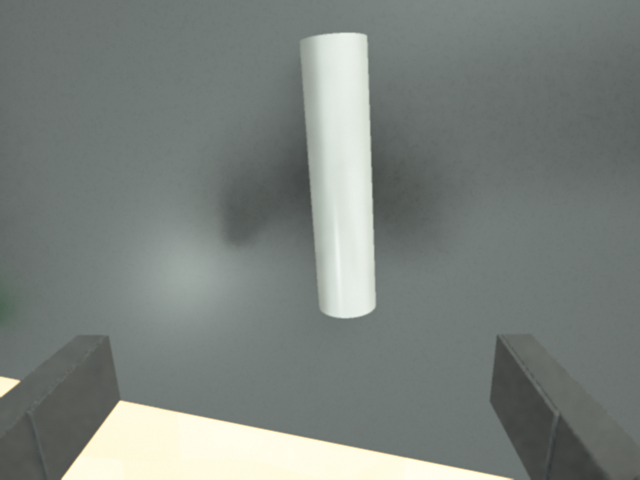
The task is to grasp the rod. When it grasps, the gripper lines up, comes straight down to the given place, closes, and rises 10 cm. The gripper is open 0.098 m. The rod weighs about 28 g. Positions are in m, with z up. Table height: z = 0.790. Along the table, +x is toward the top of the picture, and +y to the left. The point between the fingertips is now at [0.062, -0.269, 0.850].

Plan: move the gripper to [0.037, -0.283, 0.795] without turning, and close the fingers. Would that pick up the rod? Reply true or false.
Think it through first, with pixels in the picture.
Open fingertips: [225, 342] and [472, 342]
Their height above the table: 0.005 m
Way in: clear.
Between the pads: nothing. They close 0.009 m to the side of it.
Answer: false
